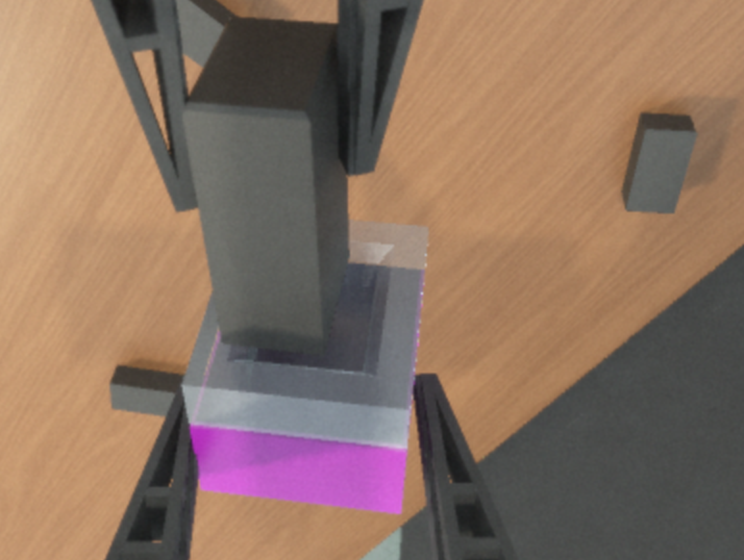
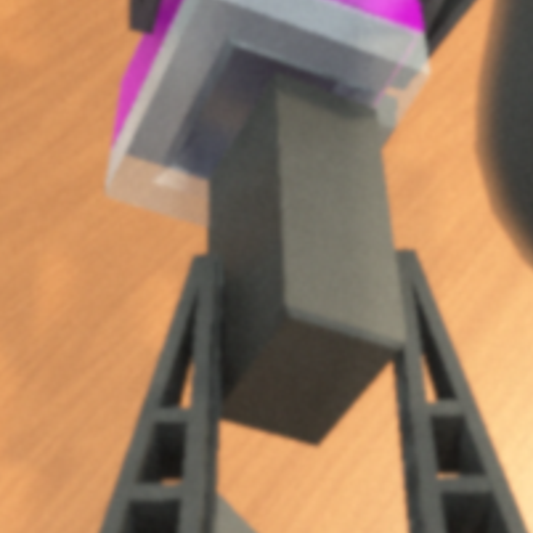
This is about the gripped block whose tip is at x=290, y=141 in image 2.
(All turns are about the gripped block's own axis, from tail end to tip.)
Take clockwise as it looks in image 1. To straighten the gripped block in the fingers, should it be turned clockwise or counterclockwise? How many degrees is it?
counterclockwise, 28°

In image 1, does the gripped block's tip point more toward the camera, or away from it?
away

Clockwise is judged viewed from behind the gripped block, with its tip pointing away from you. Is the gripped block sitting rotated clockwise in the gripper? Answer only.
yes

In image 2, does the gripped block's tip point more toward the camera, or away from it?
away
